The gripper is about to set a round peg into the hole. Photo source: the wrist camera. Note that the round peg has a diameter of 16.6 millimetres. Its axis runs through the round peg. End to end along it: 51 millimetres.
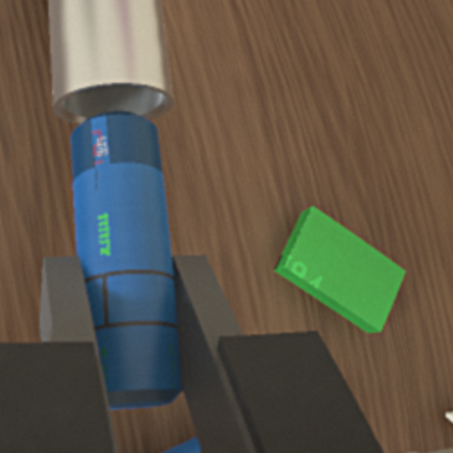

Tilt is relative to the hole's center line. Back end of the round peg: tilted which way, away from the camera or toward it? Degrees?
Toward the camera, 9°

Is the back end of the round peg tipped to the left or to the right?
right

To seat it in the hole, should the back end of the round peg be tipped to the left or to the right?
left
